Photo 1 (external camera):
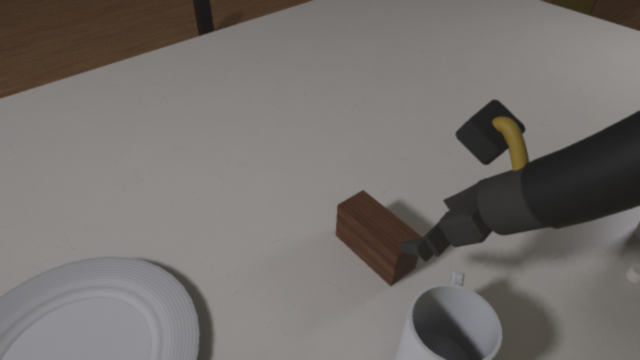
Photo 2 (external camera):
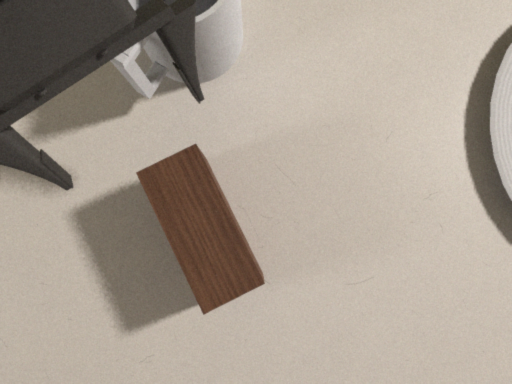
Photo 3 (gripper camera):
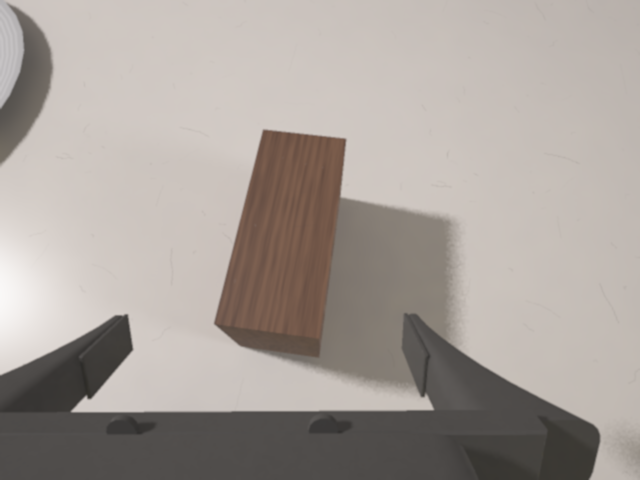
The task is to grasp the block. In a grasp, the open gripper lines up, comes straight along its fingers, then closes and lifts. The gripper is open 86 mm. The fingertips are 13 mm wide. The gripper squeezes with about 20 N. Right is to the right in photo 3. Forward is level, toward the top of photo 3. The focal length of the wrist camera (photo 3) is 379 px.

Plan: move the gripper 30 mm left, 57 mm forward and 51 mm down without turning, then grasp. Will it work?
No.

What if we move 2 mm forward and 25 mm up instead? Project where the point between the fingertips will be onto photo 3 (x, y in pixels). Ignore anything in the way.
(255, 304)

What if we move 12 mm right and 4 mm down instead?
(305, 333)

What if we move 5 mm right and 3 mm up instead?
(282, 329)

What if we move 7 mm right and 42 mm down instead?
(296, 351)

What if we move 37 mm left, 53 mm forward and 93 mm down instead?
(229, 272)

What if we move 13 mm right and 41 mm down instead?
(309, 350)

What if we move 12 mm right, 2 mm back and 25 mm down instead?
(305, 349)

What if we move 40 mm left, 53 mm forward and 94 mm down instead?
(225, 273)
